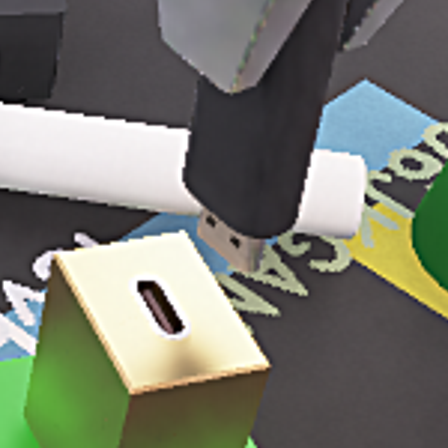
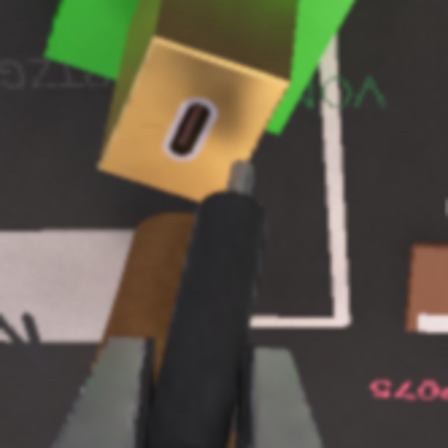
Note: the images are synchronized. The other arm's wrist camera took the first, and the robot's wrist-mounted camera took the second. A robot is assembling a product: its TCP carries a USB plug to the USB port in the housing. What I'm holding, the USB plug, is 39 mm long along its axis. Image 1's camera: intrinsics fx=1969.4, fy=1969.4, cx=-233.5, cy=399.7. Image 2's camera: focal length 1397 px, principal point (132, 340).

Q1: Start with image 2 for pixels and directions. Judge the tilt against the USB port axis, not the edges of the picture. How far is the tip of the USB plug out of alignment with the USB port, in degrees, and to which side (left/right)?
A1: 3 degrees, right

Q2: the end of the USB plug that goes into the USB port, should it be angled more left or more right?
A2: left

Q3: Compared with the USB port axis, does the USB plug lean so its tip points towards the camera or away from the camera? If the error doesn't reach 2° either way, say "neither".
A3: neither

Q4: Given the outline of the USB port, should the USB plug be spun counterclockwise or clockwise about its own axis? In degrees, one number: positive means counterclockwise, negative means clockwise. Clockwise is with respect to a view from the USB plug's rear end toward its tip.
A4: -17

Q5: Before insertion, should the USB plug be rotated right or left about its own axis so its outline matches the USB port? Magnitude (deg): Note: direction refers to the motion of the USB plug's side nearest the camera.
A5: right, 17°

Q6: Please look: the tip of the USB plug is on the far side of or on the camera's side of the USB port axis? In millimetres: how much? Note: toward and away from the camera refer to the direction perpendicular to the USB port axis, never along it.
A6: far side, 1.3 mm

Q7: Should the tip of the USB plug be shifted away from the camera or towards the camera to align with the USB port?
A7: towards
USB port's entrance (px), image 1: (159, 306)
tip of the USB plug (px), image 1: (227, 250)
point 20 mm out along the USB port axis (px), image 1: (196, 157)
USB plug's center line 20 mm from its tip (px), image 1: (258, 97)
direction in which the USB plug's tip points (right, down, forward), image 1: [0.03, 0.67, 0.74]
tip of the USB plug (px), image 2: (240, 185)
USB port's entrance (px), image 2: (189, 130)
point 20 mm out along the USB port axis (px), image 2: (167, 264)
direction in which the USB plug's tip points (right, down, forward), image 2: [0.19, -0.76, 0.62]
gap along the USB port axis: 6.2 mm
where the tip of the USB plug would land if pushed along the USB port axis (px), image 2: (245, 146)
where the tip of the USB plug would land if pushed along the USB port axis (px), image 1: (216, 294)
